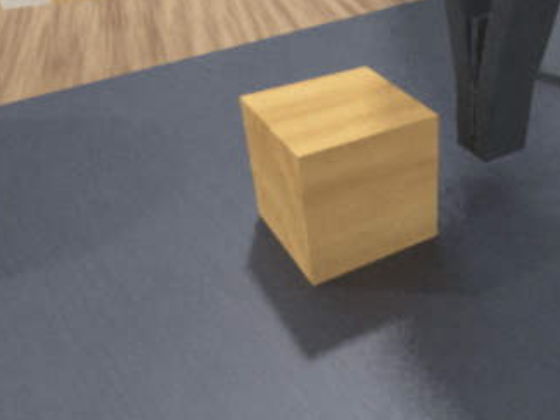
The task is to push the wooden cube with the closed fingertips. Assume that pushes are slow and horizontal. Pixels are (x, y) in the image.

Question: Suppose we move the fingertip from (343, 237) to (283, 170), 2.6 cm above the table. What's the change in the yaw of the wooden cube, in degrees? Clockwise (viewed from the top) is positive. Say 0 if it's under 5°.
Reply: 33
